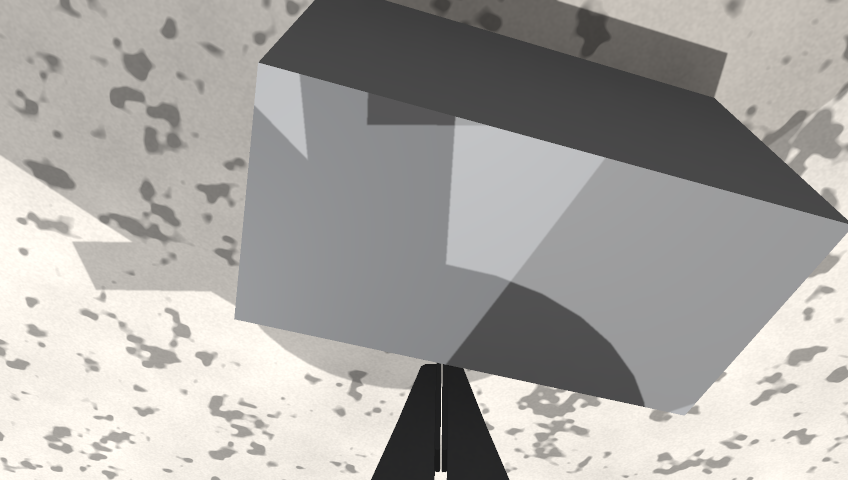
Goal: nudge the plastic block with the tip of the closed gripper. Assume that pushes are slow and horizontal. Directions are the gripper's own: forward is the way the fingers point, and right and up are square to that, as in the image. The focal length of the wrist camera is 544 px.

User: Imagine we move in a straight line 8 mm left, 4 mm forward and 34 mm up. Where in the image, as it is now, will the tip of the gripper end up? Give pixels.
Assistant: (392, 222)

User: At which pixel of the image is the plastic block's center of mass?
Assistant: (503, 195)

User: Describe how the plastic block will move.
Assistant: It slides, and turns clockwise by about 25° (seen from above).

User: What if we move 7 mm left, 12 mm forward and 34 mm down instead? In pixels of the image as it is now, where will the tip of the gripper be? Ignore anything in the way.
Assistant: (411, 411)

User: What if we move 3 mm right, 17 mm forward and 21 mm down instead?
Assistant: (452, 365)

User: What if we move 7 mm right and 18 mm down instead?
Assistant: (473, 423)

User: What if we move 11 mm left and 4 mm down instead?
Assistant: (384, 385)

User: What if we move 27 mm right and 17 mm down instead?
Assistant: (571, 423)

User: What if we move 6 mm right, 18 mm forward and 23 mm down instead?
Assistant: (467, 365)
